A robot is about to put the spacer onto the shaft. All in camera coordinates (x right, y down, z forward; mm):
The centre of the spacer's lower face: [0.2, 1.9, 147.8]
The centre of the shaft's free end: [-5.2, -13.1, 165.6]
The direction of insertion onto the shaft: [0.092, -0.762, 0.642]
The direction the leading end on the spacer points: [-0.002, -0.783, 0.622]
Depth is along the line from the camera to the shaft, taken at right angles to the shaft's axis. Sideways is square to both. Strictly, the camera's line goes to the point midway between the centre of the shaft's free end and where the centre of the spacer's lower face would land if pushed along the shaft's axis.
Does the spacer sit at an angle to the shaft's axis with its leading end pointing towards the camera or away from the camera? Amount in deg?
1° towards
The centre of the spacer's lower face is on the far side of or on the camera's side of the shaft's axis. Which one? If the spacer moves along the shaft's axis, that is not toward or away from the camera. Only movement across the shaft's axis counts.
camera's side
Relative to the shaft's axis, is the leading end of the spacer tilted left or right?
left
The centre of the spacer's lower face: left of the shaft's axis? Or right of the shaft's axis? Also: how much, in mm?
7.1 mm right
